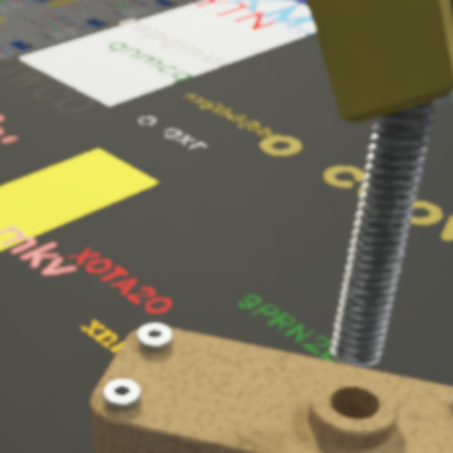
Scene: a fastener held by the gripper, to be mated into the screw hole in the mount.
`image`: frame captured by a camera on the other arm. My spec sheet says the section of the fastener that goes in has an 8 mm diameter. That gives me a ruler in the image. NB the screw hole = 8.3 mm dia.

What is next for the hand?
Swing the fastener's rear end 11° towards the camera, pivoting on its lower end. Move the fastener 1 mm right and 1 mm away from the camera. Then slide it straight in.
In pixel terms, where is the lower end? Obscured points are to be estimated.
(355, 356)
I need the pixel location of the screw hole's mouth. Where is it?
(354, 402)
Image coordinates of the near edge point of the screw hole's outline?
(351, 419)
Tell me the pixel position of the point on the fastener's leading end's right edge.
(379, 360)
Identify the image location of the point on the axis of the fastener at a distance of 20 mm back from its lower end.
(380, 232)
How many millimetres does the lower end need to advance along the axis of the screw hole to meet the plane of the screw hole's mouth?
10 mm
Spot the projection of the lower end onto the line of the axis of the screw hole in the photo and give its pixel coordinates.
(364, 355)
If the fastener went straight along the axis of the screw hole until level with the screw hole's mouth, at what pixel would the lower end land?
(346, 403)
